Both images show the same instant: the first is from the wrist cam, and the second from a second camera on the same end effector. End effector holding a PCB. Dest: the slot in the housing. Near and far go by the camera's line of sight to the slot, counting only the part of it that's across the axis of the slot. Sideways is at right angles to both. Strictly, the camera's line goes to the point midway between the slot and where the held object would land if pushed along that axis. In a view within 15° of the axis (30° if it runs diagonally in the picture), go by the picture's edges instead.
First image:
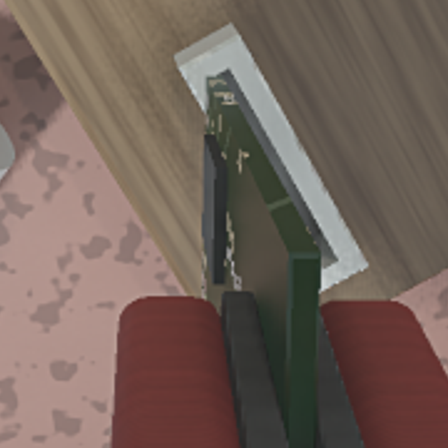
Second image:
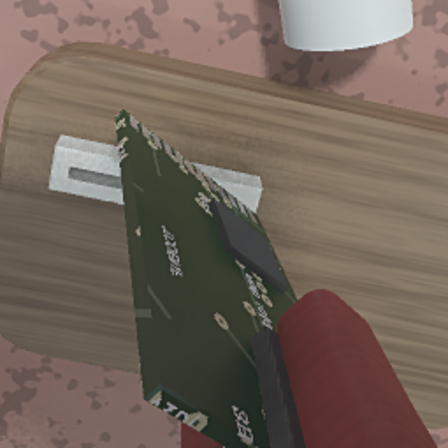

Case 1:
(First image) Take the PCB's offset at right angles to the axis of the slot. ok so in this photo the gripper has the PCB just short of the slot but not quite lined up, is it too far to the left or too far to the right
too far to the left
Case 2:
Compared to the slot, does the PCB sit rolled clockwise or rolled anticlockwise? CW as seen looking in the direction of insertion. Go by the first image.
Clockwise
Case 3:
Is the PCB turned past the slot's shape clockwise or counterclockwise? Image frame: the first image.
clockwise
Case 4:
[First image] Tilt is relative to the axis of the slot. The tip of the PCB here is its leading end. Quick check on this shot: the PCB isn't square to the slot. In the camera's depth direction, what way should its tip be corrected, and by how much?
Toward the camera, 9.4°
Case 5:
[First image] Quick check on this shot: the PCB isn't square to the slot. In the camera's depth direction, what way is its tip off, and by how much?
Away from the camera, 9.4°
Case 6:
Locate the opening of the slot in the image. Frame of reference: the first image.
(277,171)
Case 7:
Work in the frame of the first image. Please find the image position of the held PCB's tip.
(211,201)
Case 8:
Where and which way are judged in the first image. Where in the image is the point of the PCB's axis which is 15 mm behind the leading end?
(228,262)
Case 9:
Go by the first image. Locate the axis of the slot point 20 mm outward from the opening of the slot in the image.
(335,276)
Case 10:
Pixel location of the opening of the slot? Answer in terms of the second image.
(154,190)
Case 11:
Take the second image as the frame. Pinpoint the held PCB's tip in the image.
(189,167)
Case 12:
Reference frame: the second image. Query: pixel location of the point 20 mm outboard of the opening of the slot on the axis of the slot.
(144,270)
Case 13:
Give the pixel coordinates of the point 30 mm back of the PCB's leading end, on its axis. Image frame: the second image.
(240,323)
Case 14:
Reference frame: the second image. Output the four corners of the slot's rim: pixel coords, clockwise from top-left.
(69,166), (241,202), (238,213), (67,178)
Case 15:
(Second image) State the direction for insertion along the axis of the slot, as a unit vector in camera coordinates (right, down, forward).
[0.03, -0.32, 0.95]
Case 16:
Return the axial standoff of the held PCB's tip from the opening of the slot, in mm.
5.4 mm
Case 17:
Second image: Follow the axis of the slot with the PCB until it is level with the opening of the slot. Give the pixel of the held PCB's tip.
(189,151)
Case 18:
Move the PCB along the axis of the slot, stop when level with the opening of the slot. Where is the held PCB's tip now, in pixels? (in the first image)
(202,177)
